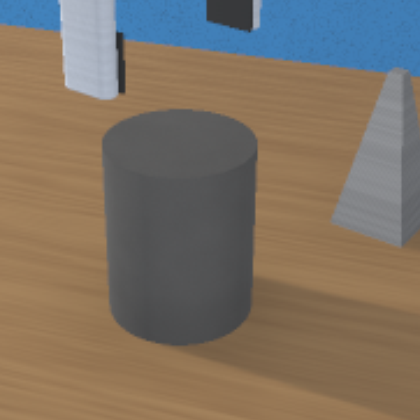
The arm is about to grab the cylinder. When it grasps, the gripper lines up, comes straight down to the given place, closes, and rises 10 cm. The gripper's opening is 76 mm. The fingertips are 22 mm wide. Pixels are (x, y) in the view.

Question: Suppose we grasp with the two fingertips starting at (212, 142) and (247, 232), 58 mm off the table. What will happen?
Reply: It's held firmly, and lifts cleanly.
